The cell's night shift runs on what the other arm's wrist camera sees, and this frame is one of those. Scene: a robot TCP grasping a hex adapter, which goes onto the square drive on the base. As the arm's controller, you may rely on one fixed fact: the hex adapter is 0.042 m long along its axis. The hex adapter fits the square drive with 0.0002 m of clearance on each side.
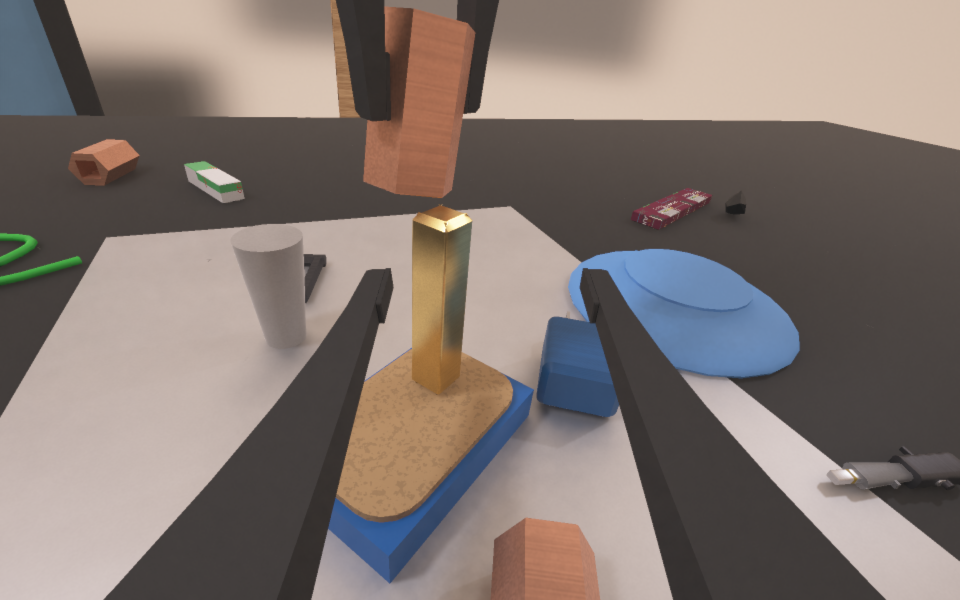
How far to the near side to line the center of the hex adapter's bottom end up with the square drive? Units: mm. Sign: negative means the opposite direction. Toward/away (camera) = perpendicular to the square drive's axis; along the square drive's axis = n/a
10.0
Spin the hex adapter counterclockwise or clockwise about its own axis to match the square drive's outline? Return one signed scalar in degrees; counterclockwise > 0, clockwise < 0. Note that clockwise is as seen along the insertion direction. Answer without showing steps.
34.3
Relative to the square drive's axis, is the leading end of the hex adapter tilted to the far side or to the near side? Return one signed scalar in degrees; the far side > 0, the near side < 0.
-7.5
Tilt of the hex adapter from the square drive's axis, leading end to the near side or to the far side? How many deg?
7.5° to the near side
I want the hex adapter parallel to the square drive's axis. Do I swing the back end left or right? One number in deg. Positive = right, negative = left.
-6.0
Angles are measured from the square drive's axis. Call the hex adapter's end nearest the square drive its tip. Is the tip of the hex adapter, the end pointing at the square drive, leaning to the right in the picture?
No
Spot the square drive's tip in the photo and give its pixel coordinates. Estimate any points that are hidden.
[443, 213]
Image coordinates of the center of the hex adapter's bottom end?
[409, 186]
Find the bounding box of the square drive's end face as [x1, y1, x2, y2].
[416, 203, 468, 223]
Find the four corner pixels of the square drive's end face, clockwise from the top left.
[416, 212], [440, 203], [468, 213], [446, 223]
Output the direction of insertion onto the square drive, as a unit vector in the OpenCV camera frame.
[-0.09, 0.84, 0.53]
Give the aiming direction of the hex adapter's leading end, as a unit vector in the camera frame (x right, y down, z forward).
[-0.18, 0.90, 0.41]
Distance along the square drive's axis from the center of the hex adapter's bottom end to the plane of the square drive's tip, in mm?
3.8 mm
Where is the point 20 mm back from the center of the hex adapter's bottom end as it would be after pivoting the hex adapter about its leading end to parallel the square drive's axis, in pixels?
[409, 113]
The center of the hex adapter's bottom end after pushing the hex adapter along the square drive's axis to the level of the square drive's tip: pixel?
[409, 199]
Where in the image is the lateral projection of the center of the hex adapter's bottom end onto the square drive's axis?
[443, 200]
